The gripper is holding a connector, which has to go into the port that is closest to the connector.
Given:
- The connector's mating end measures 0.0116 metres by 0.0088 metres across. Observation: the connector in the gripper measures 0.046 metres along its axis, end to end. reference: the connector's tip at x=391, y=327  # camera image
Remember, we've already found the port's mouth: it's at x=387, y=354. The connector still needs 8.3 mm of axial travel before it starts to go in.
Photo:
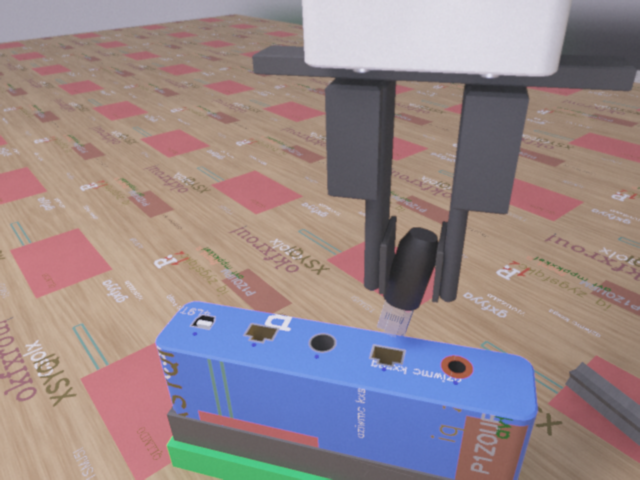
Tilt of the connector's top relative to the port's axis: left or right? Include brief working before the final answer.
Lower end at x=391, y=327
30 mm back along its center line: x=411, y=269
If it were straight, that would be at x=395, y=266
The difference has a component of 16.6 px right
At about 2.69 px/mm, that's 16.6 / 2.69 = 6.2 mm
Its top leans asin(6.2 / 30) = 12° that way, so its lower end points left
Answer: right
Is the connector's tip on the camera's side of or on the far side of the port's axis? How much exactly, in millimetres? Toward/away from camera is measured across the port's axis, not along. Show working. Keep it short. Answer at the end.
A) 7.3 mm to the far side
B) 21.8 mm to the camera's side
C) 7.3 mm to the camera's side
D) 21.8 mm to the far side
Lower end at x=391, y=327, port at x=387, y=354
Gap along the axis ≈ 8.3 mm
Pushed straight in, it lands at x=390, y=342
Its miss has a component of 12.4 px away from the camera
Scale that way ≈ 1.71 px/mm
Offset = 12.4 / 1.71 = 7.3 mm
Answer: A
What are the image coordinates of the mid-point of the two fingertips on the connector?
x=411, y=281
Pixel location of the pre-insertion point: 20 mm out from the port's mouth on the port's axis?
x=389, y=316
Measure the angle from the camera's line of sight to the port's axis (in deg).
46
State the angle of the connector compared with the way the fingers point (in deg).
12
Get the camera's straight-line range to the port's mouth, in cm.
20.9 cm
